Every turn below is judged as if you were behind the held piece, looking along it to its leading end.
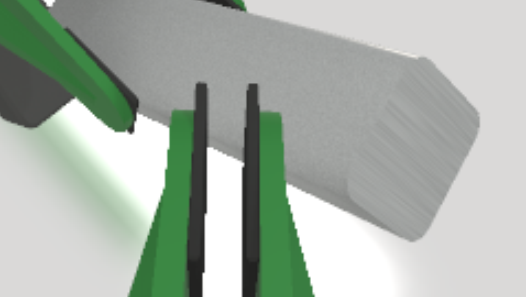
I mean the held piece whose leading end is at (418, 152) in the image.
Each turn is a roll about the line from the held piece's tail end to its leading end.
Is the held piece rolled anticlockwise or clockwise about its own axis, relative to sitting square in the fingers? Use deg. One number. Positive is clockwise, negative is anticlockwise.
22
